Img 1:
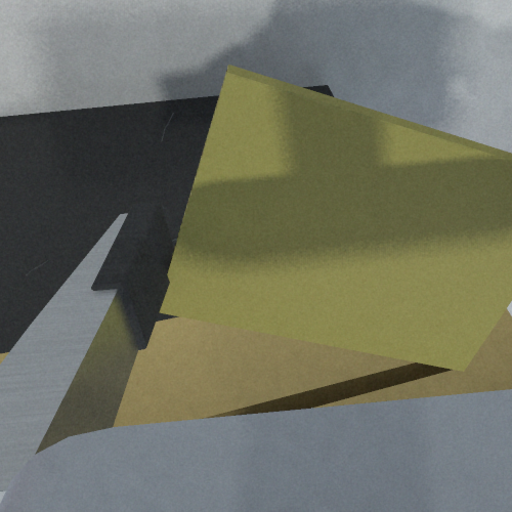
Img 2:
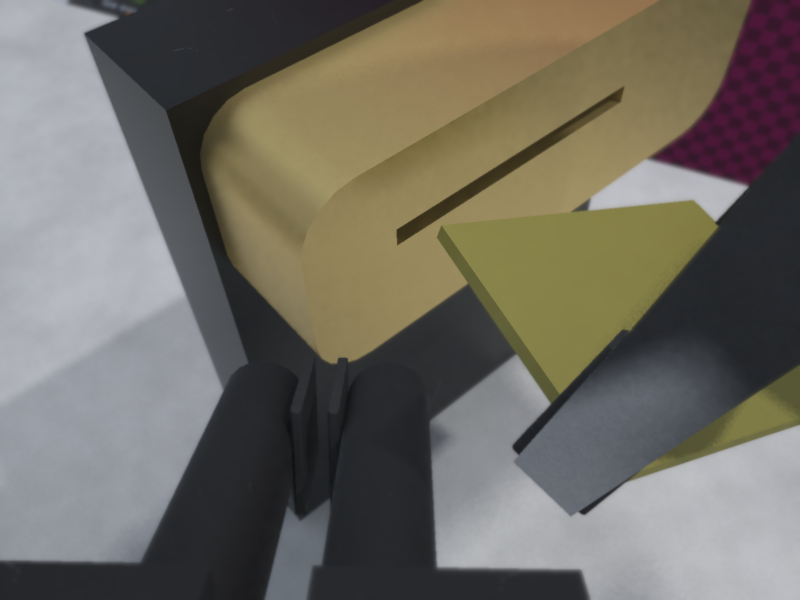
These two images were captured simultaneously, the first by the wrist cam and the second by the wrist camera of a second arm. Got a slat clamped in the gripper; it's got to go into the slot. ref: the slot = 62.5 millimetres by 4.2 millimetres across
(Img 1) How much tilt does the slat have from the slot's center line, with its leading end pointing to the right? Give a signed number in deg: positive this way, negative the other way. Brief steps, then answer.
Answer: Leading end at (320, 339)
50 mm back along its center line: (422, 133)
If it were straight, that would be at (342, 133)
The difference has a component of 81.0 px to the right
At about 6.59 px/mm, that's 81.0 / 6.59 = 12.3 mm
Its back end leans asin(12.3 / 50) = 14° that way, so its leading end points to the left
Final answer: -14

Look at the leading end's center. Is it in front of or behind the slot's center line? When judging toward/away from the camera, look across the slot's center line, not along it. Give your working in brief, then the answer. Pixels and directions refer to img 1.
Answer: Img 1: leading end at (320, 339), slot at (313, 398)
Img 2: leading end at (576, 216), slot at (518, 160)
Let g be the gap along the axis, d the offset away from img 1's camera, and s the offset to the right in img 1
s ≈ 0.2 mm
In img 1 it looks 11.2 mm out along the axis: 0.55 g + 0.84 d = 11.2
In img 2 it looks 14.9 mm out along the axis: 0.88 g + 0.21 d - 0.43 s = 14.9
Solving: g = 16.4 mm, d = 2.6 mm
Final answer: behind

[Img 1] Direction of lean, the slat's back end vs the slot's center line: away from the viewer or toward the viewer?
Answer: away

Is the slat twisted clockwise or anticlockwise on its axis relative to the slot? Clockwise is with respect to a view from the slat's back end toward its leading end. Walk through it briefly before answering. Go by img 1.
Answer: Across its leading end, its midline runs from (157, 307) to (462, 367)
Matched to the slot, that would run from (157, 349) to (449, 331)
So it's rolled about 18° clockwise
Final answer: clockwise
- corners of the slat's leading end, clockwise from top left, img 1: (158, 302), (461, 362), (463, 372), (155, 313)
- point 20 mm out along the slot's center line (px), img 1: (319, 339)
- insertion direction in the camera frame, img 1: [-0.17, 0.70, 0.69]
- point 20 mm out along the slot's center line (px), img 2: (597, 214)
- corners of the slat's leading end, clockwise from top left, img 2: (440, 224), (692, 199), (686, 209), (436, 236)
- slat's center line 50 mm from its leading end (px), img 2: (761, 429)
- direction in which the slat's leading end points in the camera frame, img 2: [-0.42, -0.70, 0.58]
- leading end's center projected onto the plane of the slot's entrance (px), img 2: (513, 171)
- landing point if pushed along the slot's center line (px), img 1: (315, 387)
